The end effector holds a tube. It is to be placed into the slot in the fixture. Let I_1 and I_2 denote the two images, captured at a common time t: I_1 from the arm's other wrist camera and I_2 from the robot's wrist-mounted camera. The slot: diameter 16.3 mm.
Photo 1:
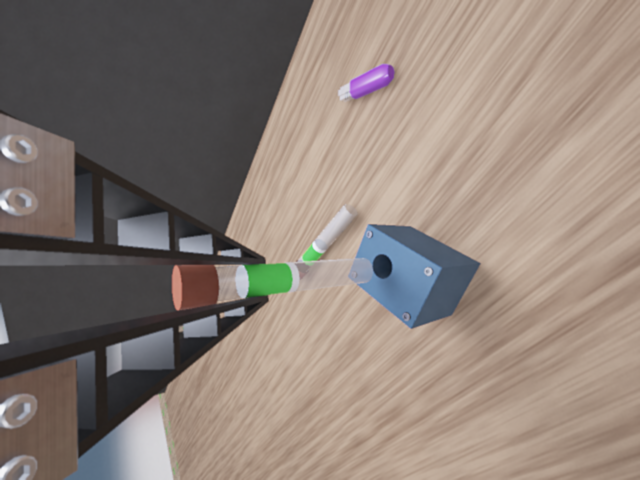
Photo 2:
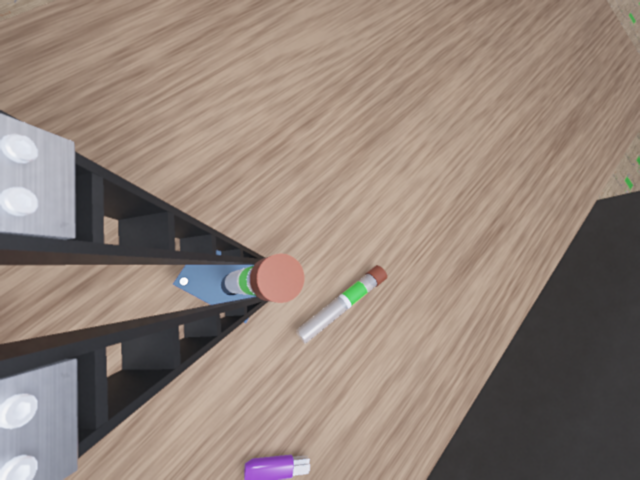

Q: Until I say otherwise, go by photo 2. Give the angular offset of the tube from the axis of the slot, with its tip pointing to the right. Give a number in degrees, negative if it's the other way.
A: -4
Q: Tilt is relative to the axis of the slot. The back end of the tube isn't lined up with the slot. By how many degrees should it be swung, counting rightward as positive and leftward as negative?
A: -4°
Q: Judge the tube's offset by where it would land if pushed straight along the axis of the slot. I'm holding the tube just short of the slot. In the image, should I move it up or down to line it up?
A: down
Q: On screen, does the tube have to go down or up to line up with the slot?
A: Down
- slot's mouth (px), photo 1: (382, 266)
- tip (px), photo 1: (365, 270)
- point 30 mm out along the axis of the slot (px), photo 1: (350, 269)
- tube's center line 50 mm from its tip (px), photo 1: (297, 276)
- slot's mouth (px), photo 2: (232, 284)
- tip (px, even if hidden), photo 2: (236, 282)
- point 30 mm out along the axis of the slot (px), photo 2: (235, 284)
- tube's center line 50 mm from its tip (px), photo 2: (250, 280)
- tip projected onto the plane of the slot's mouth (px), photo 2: (234, 282)
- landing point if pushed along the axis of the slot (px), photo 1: (380, 268)
